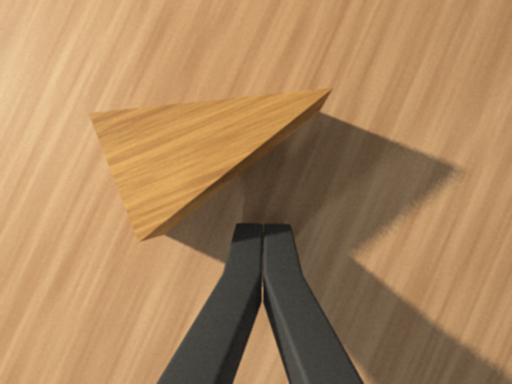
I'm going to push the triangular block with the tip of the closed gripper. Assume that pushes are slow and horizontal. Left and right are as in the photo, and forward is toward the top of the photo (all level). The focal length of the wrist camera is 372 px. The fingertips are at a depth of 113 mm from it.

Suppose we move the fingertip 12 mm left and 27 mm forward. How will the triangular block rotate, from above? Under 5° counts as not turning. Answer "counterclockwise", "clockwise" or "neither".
counterclockwise

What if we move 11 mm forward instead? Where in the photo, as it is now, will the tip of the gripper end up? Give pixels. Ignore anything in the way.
(262, 203)

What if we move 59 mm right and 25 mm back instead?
(462, 324)

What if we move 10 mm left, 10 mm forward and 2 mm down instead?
(232, 204)
